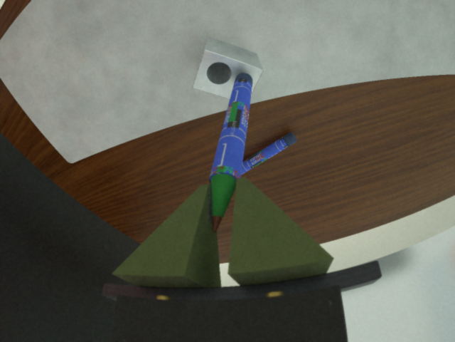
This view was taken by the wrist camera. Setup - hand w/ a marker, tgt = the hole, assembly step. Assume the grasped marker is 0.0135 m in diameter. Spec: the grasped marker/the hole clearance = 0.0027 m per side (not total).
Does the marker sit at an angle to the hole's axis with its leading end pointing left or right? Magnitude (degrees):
9 deg right
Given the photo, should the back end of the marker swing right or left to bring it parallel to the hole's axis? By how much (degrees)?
9 deg right
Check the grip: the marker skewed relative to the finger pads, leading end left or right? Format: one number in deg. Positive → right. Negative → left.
9
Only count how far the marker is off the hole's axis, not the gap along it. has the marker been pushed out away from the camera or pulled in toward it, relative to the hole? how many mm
pushed out away from the camera, 5.4 mm
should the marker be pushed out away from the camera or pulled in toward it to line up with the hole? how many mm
pulled in toward the camera, 5.4 mm
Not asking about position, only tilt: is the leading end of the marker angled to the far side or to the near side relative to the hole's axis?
near side
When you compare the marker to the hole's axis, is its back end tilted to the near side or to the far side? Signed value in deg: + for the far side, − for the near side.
2
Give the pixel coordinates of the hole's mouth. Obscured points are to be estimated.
(219, 73)
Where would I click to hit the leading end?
(244, 80)
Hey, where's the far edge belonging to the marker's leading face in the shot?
(244, 86)
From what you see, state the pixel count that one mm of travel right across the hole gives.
1.3
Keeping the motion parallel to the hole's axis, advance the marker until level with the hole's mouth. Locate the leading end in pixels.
(243, 78)
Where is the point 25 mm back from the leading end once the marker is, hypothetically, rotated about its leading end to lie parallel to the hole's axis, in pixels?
(246, 95)
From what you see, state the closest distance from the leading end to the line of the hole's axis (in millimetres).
19.5
